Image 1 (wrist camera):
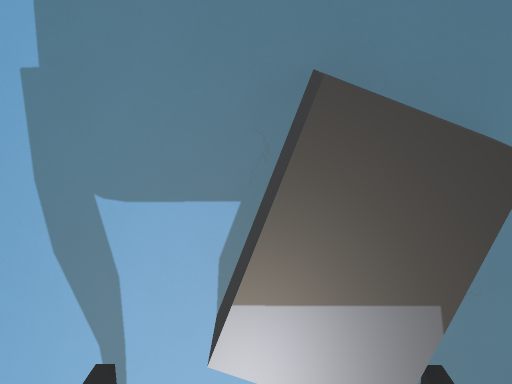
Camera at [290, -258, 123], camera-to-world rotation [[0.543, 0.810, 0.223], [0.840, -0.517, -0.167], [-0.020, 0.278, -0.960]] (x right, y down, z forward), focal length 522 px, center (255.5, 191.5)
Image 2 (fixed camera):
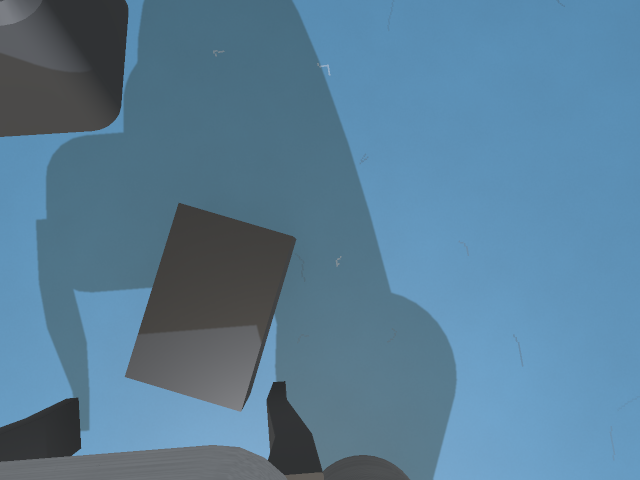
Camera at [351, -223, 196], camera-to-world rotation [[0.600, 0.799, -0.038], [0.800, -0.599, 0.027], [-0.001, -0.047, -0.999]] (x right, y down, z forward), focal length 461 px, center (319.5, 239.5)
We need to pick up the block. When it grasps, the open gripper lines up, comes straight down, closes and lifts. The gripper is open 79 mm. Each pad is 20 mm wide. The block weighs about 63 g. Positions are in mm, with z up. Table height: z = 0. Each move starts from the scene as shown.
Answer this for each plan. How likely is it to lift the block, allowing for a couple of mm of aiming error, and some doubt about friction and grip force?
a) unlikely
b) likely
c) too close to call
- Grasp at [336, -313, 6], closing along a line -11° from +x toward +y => a
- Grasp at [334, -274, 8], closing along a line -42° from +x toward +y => c
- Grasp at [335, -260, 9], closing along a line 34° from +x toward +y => b
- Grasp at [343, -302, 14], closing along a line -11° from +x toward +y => a
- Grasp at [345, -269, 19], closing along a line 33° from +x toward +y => b
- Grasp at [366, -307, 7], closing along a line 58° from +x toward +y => a
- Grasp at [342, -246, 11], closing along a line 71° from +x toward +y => a
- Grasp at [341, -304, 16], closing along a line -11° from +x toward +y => a
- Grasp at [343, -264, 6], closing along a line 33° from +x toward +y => b
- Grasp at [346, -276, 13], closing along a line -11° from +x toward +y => a
